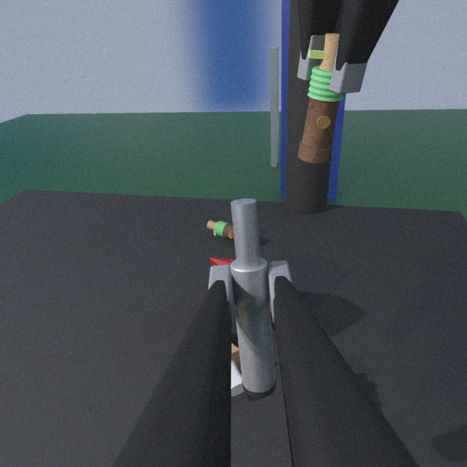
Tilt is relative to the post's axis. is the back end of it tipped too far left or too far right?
right
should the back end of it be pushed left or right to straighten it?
left
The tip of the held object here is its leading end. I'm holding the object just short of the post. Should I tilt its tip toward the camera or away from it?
Toward the camera.
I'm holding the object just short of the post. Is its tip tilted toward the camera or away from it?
Away from the camera.
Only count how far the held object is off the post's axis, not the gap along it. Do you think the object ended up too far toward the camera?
No
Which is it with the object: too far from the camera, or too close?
Too far from the camera, 94 mm.
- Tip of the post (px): (243, 201)
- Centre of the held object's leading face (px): (313, 157)
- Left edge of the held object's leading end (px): (297, 156)
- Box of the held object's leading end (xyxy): [297, 151, 328, 164]
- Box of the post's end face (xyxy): [230, 198, 256, 204]
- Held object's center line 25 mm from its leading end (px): (321, 117)
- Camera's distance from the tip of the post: 13.8 cm
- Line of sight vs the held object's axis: 67.3 degrees
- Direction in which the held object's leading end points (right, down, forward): [-0.05, 0.81, 0.59]
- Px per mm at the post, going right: 2.5
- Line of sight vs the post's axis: 76.7 degrees
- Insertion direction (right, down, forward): [0.09, 0.94, 0.31]
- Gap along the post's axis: 3 mm
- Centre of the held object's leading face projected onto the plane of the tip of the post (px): (313, 162)
